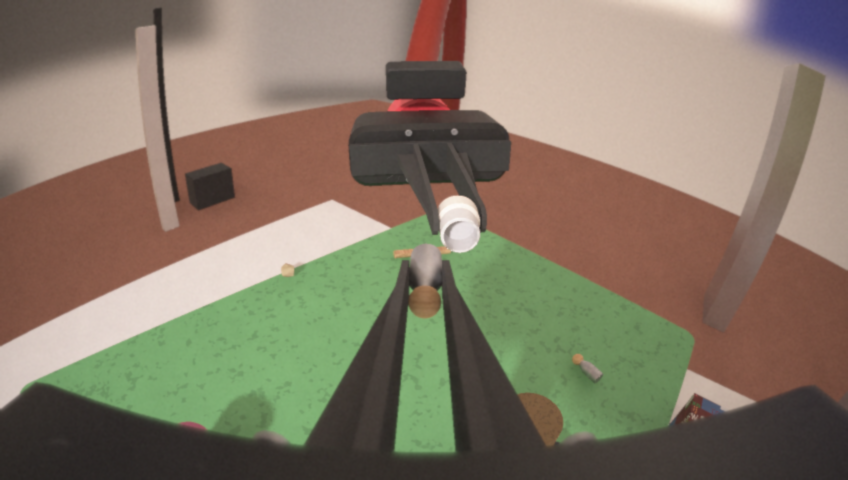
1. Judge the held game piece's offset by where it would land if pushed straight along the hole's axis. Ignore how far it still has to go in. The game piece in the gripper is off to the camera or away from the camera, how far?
To the camera, 2 mm.
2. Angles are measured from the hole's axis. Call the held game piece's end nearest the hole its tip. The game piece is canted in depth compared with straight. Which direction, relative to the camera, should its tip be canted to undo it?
Toward the camera
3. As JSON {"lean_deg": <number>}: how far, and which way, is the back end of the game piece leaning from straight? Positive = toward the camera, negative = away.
{"lean_deg": 2}
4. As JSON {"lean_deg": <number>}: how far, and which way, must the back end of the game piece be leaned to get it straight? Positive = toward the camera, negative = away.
{"lean_deg": -2}
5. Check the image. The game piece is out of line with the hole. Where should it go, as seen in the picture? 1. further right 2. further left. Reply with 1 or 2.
1
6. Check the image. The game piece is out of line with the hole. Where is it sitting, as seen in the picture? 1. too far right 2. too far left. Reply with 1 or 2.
2
